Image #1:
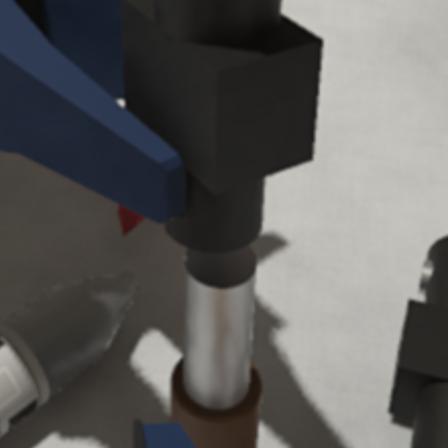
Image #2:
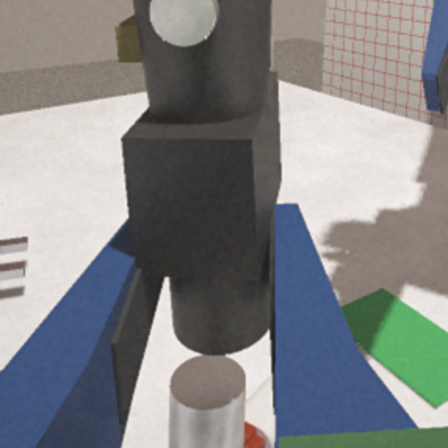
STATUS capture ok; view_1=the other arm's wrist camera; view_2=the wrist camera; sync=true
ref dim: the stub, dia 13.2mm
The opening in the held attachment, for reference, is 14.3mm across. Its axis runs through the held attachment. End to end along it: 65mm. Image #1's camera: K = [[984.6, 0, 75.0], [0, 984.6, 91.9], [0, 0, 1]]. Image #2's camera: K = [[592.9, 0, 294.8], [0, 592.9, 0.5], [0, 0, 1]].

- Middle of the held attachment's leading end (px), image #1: (212, 221)
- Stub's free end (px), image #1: (220, 261)
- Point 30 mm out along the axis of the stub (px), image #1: (225, 135)
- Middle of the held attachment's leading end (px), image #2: (223, 317)
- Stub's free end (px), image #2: (208, 380)
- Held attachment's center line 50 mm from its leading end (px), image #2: (206, 37)
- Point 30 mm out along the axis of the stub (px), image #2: (213, 215)
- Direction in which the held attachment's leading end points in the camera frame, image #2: [0.03, 0.98, 0.20]
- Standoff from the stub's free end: 11.6 mm
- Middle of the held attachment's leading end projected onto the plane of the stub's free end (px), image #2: (221, 380)
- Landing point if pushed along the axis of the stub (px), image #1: (210, 267)
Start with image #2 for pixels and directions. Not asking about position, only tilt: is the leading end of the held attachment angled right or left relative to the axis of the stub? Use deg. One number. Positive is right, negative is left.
4.9
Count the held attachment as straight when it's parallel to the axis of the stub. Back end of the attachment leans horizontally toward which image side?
Left
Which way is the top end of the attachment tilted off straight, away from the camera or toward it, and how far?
Toward the camera, 5.2 degrees
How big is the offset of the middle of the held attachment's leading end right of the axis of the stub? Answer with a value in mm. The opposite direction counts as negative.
2.4
